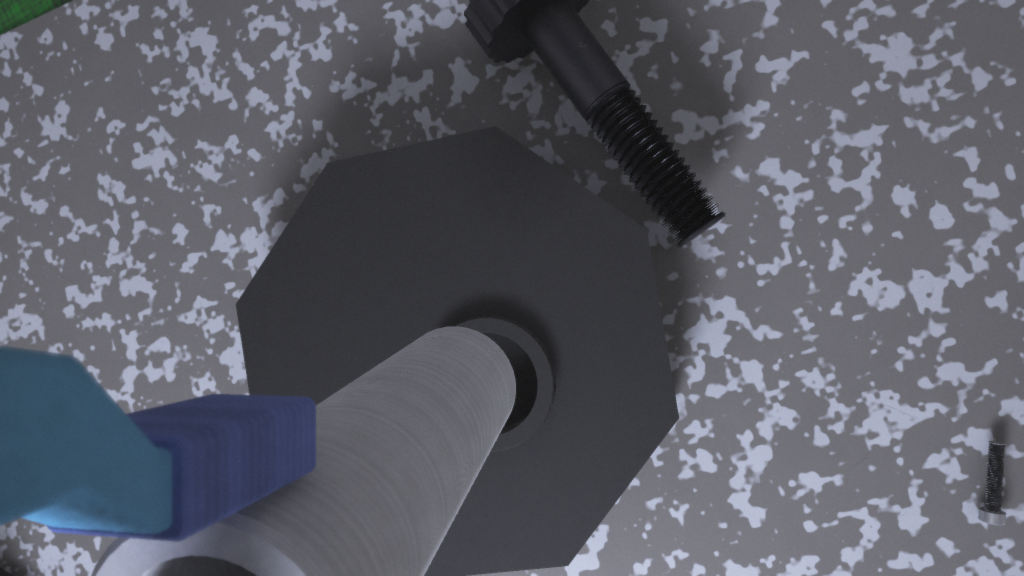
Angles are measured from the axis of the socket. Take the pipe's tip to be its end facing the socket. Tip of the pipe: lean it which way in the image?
Right
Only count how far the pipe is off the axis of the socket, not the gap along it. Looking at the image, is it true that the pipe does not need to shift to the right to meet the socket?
Yes
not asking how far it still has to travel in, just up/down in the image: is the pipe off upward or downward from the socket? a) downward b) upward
b
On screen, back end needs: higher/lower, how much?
Higher, 7.2°
